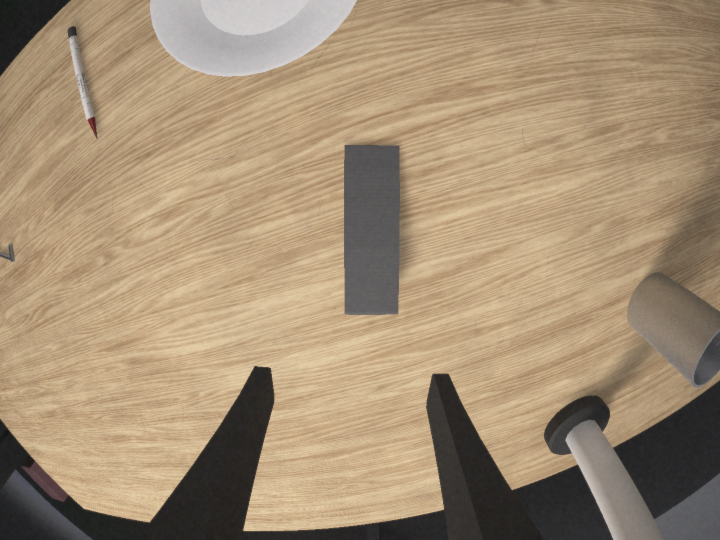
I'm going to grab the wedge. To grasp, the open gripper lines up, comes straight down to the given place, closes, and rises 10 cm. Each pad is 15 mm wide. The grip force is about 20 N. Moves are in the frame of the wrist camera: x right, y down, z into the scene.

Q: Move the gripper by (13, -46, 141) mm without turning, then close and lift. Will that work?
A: Yes

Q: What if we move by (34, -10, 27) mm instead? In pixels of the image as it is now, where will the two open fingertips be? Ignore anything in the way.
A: (374, 339) and (496, 340)

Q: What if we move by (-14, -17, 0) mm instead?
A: (231, 330) and (388, 339)

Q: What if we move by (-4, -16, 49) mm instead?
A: (290, 314) and (401, 319)

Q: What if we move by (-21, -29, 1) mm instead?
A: (211, 294) and (366, 302)

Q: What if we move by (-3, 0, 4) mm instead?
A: (266, 378) and (417, 385)

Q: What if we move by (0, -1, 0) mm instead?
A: (272, 378) and (429, 384)

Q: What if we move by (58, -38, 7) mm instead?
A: (448, 266) and (572, 272)
